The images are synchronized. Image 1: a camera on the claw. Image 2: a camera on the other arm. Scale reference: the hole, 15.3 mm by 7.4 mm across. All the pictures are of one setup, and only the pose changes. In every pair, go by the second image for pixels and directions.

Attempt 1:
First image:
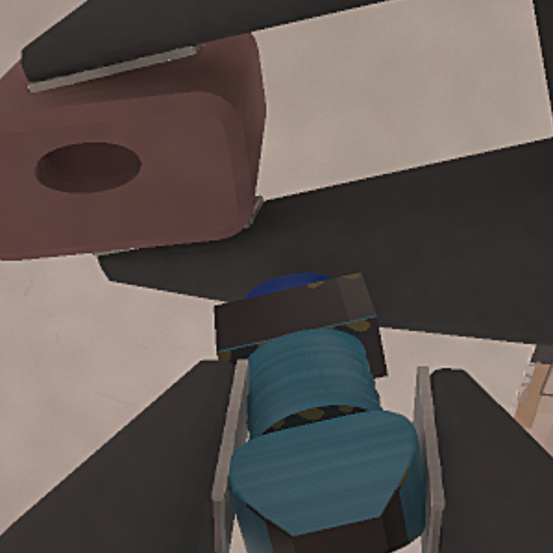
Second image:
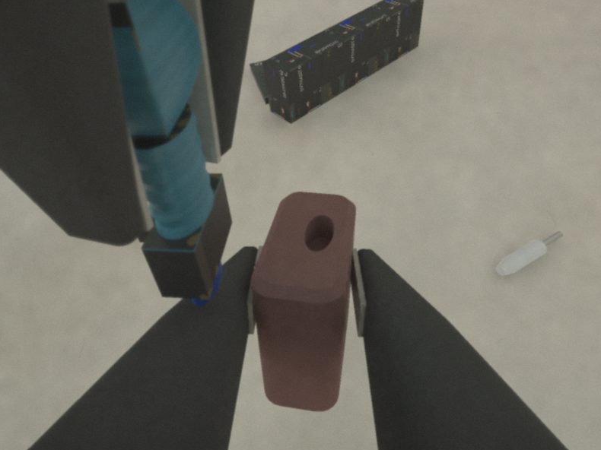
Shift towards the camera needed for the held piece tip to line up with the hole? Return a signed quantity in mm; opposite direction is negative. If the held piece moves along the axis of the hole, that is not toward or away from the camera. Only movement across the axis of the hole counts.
-19.2
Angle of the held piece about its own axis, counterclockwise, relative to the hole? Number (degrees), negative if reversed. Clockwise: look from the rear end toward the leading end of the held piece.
5
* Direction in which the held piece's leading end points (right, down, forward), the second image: [0.04, 0.72, 0.69]
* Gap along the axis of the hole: 4.7 mm

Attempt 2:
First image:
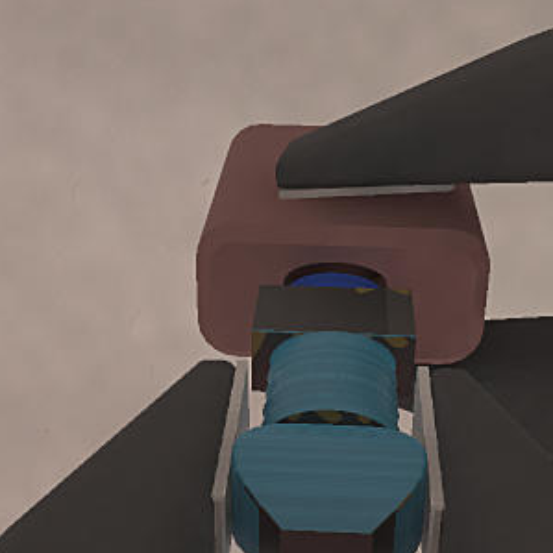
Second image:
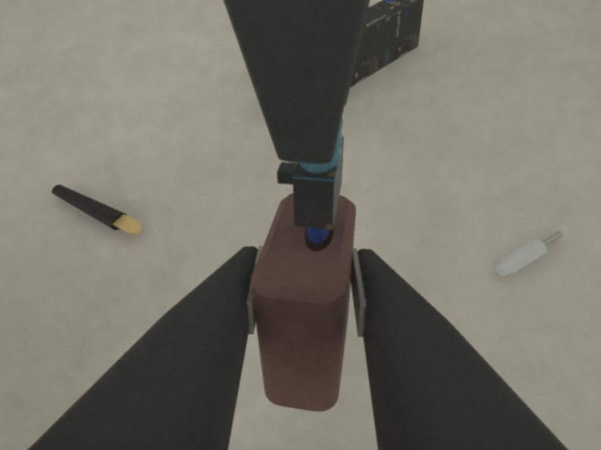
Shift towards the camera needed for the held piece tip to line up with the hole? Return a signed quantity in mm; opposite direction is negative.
0.0
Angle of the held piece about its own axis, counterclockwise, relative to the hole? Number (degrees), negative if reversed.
0
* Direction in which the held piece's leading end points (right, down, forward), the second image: [0.01, 0.79, 0.61]
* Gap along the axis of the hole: 1.6 mm

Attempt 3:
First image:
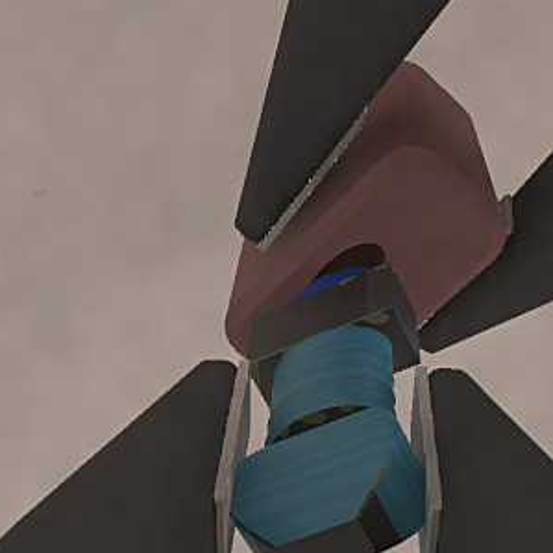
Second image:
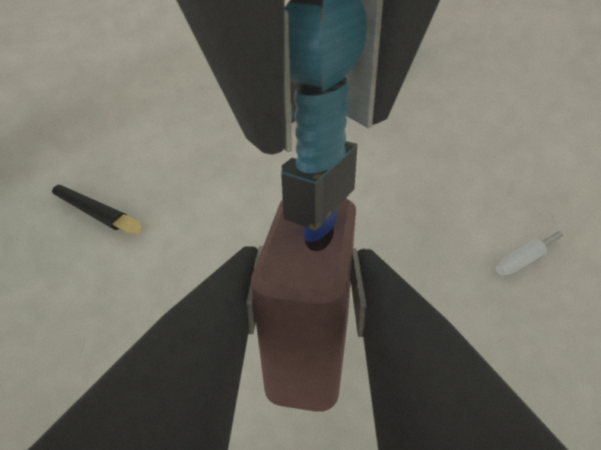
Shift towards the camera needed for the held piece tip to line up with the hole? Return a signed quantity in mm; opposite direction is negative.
1.8
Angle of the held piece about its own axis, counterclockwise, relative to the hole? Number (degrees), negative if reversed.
-22
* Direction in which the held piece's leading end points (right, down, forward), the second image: [0.01, 0.79, 0.61]
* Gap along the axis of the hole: 0.2 mm

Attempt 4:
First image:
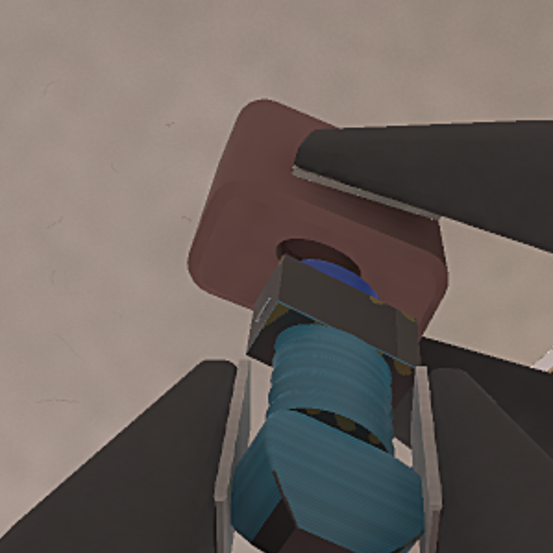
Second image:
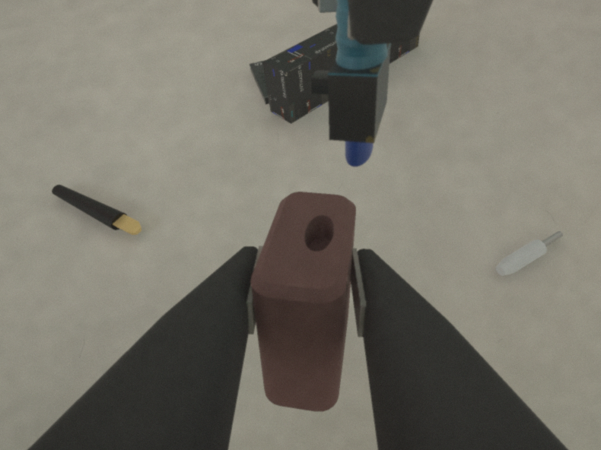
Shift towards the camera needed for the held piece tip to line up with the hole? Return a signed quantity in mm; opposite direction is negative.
-0.6
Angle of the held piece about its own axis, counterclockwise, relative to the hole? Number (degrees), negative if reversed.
-5
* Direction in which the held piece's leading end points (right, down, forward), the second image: [0.05, 0.79, 0.61]
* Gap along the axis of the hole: 23.6 mm
